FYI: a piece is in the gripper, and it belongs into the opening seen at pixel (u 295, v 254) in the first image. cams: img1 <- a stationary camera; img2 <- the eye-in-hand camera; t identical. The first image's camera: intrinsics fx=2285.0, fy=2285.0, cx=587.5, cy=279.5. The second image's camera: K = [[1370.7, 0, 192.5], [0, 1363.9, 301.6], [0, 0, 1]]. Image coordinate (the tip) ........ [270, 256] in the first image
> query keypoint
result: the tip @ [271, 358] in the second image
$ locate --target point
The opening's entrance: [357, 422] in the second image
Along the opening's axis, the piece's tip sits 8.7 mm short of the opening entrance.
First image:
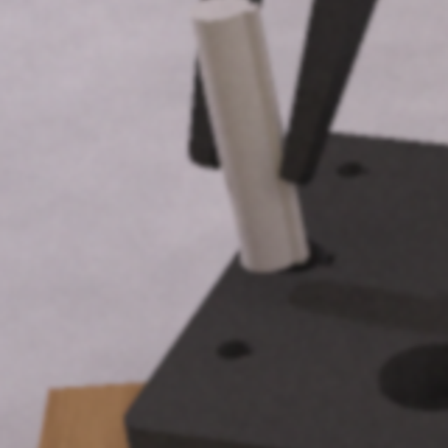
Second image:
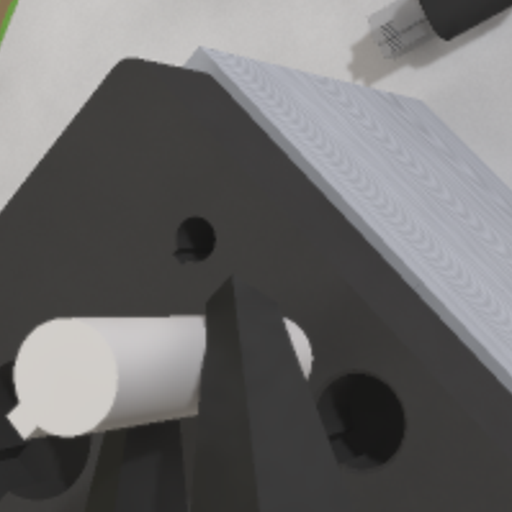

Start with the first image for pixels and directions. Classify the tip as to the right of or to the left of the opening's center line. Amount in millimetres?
left, 5.8 mm
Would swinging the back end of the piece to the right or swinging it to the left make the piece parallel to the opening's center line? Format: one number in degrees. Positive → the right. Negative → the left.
4
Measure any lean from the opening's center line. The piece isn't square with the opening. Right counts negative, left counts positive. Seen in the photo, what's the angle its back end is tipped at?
4°
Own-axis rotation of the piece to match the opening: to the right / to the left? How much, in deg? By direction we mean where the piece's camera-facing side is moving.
right, 2°
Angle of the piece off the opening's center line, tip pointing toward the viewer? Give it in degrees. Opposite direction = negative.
3
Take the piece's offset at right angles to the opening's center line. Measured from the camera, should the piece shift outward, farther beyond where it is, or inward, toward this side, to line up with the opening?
Outward
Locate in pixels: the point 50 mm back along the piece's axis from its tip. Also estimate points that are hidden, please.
[230, 63]
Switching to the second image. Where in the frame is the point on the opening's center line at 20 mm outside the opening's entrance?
[303, 438]
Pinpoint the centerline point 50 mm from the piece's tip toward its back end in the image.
[121, 372]
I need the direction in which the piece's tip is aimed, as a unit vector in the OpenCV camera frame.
[0.42, 0.00, 0.91]
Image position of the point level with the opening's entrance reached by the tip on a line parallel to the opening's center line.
[295, 354]
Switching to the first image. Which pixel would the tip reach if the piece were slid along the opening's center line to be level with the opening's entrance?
[274, 287]
